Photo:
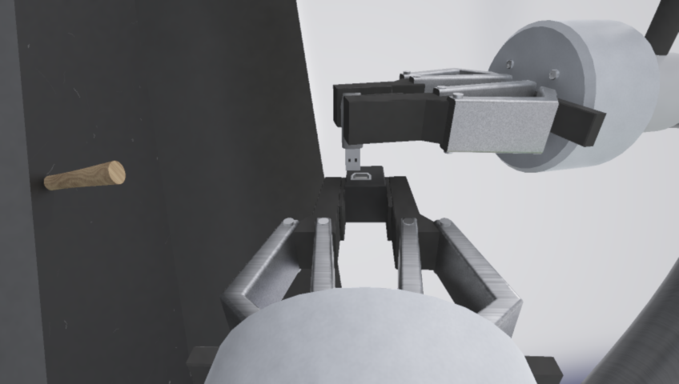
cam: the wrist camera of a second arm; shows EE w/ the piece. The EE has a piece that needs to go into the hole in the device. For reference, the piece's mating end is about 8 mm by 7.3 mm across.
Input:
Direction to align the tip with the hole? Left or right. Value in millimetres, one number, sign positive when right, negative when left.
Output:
4
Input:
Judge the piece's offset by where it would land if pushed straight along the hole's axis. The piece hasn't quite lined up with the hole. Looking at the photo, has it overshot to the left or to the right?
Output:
It has overshot to the left.
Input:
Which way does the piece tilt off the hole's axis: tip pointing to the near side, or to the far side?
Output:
near side
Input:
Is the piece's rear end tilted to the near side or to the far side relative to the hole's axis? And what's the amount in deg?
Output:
far side, 8°
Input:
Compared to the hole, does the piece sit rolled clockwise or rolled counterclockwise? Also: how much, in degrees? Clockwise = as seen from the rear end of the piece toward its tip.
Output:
Can't tell exactly from this view: somewhere between 24° clockwise and 8° counterclockwise. A closer look or another angle would help.
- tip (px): (352, 169)
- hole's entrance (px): (361, 176)
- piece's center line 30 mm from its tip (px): (351, 113)
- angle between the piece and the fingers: 88°
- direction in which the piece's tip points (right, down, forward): [0.02, 0.96, 0.27]
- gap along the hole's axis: 4 mm
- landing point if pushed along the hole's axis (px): (352, 175)
